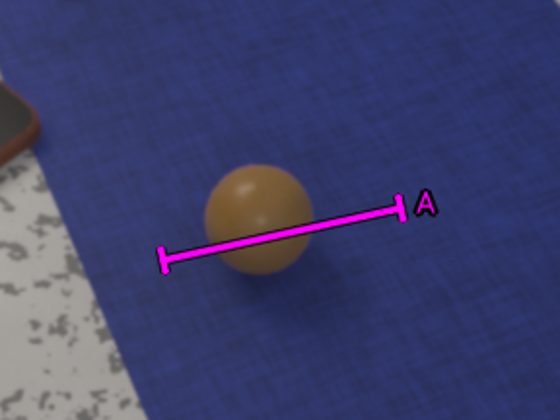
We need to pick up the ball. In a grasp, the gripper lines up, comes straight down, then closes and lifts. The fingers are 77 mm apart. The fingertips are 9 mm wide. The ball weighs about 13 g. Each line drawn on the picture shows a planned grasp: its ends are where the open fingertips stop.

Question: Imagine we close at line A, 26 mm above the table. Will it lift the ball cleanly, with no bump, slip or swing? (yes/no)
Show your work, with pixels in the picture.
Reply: Open fingertips: [163, 260] and [400, 208]
Way in: clear.
The fingers overlap it by 6 mm from their tips.
They meet a corner or a slope.
That's too steep for friction to hold.
Answer: no
